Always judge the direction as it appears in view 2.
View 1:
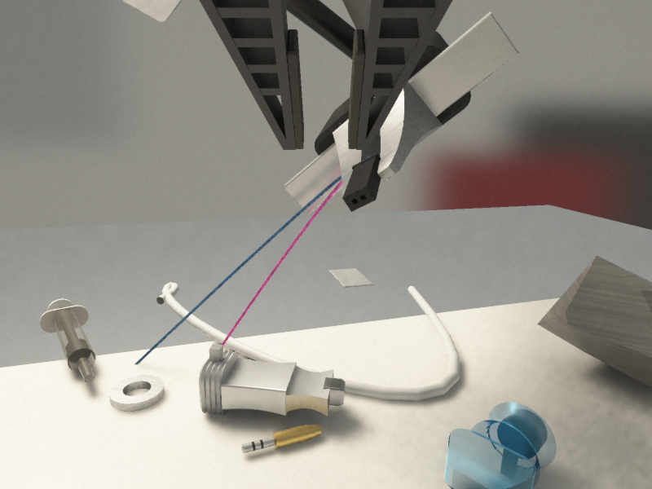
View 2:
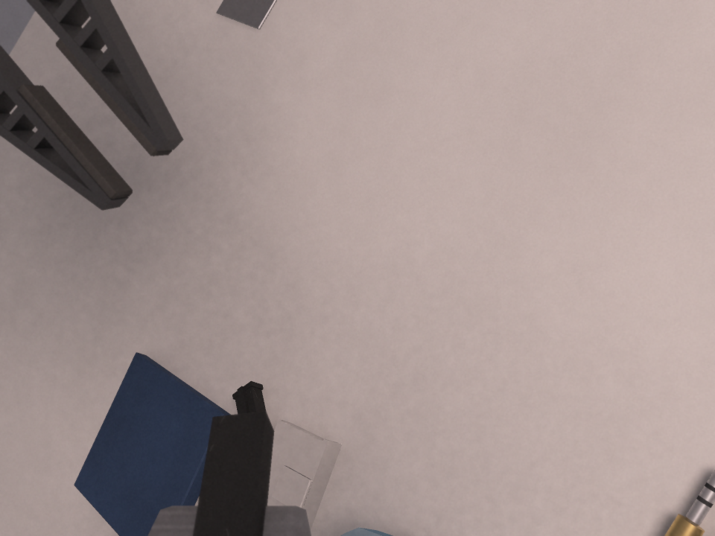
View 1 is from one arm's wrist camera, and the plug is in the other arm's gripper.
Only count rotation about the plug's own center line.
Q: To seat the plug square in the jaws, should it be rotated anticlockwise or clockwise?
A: clockwise
